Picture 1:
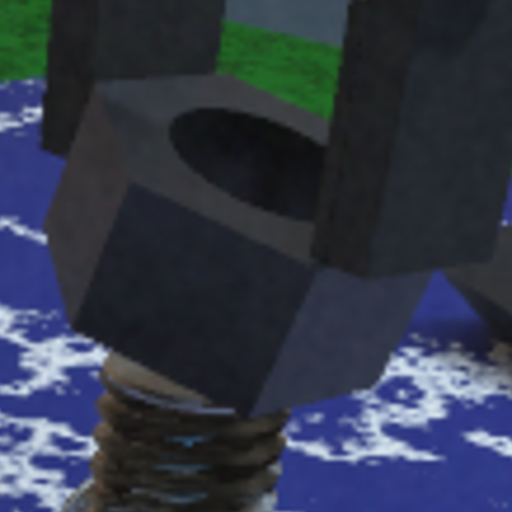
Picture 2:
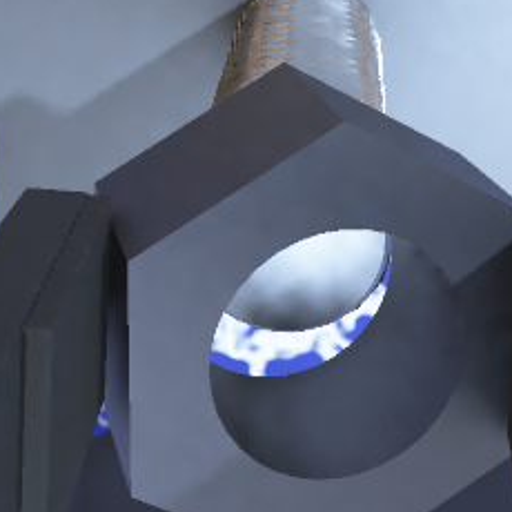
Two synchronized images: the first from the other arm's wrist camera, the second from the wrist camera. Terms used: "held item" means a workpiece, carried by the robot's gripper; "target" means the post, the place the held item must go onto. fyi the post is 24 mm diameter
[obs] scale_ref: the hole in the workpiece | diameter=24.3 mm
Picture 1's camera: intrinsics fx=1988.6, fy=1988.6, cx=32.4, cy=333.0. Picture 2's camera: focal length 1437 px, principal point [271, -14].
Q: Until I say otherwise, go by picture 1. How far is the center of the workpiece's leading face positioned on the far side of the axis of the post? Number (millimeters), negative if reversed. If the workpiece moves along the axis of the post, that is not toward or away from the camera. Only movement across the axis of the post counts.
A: -0.1
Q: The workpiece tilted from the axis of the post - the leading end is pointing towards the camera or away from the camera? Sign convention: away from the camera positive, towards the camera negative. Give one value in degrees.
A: 12
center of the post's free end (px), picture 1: [198, 368]
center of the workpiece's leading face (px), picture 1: [206, 307]
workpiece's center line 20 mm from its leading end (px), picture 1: [267, 166]
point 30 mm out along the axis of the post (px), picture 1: [231, 127]
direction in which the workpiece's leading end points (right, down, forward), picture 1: [-0.31, 0.80, 0.52]
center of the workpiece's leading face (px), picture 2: [281, 268]
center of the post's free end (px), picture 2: [285, 237]
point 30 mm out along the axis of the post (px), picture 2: [269, 369]
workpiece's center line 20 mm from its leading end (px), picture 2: [339, 354]
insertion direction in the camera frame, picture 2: [0.05, -0.22, 0.97]
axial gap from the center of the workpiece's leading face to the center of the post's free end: 7.8 mm
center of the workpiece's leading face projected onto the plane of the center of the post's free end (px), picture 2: [284, 238]
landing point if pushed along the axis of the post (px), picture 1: [197, 368]
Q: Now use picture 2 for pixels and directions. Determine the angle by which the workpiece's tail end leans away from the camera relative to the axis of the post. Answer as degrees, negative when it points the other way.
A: -2
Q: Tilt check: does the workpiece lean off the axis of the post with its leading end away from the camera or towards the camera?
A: away
